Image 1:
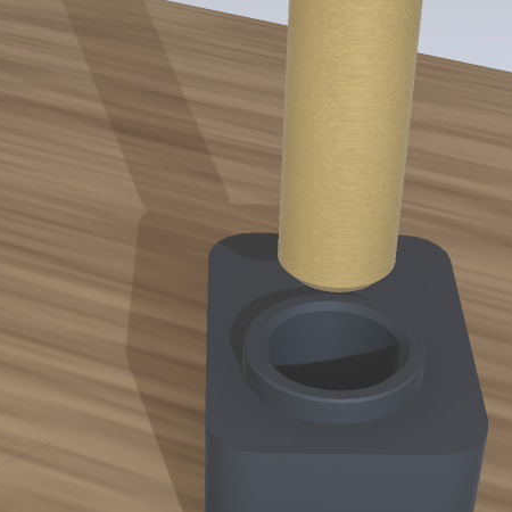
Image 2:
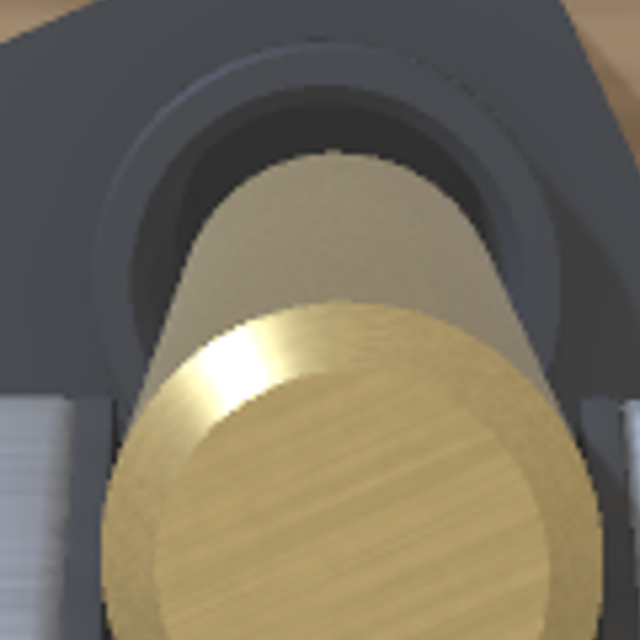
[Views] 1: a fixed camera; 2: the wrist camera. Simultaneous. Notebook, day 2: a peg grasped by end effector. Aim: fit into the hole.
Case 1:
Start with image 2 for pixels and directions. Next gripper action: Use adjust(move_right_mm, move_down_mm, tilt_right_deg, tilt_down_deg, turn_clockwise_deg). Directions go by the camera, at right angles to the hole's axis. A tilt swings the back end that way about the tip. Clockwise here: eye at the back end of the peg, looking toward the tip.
adjust(-0.7, 0.1, -1, -1, 0)
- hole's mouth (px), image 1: (334, 343)
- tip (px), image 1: (335, 268)
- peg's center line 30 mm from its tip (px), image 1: (349, 76)
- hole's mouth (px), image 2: (327, 284)
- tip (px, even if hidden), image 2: (338, 310)
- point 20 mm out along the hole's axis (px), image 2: (324, 324)
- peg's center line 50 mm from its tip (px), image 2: (347, 495)
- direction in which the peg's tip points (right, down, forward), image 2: [0.07, 0.09, 0.99]
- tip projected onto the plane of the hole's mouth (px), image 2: (339, 283)
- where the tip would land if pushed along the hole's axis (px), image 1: (329, 342)
